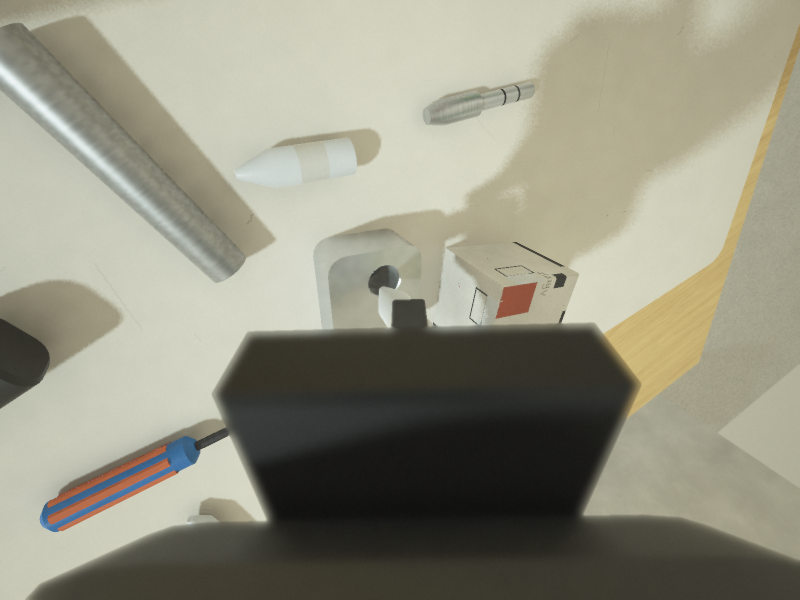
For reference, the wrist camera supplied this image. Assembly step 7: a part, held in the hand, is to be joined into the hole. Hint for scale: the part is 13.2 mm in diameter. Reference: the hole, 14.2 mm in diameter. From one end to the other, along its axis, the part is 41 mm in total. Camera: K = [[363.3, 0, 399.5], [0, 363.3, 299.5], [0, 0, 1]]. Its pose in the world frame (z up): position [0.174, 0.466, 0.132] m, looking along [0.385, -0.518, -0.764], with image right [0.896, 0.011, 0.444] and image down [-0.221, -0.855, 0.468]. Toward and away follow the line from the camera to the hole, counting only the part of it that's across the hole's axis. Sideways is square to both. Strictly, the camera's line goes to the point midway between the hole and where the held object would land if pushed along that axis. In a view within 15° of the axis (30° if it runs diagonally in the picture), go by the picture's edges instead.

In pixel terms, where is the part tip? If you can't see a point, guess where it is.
(382, 289)
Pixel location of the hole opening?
(384, 281)
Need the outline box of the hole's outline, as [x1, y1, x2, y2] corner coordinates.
[369, 266, 399, 296]
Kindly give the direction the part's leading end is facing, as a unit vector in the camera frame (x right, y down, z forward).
[-0.41, -0.53, 0.75]
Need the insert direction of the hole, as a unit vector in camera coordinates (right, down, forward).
[-0.44, -0.47, 0.76]
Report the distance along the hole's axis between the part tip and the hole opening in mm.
6.7 mm
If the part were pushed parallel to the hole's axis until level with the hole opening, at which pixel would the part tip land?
(376, 282)
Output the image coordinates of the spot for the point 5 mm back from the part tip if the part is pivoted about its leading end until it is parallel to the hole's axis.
(388, 295)
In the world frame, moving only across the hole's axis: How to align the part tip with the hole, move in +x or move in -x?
+x
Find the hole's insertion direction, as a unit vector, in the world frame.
[0.00, 0.00, -1.00]
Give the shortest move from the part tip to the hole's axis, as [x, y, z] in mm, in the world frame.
[3.9, -0.3, 0.0]
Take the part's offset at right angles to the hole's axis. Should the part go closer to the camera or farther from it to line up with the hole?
Farther
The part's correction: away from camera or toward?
Away from the camera.
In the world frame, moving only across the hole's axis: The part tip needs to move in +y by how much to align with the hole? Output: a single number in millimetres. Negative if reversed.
-0.3
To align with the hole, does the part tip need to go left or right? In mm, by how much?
Right, 2.9 mm
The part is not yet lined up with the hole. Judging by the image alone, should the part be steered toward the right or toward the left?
Toward the right
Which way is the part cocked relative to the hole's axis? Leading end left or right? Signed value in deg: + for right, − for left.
4
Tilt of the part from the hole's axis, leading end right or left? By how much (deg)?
Right, 4°
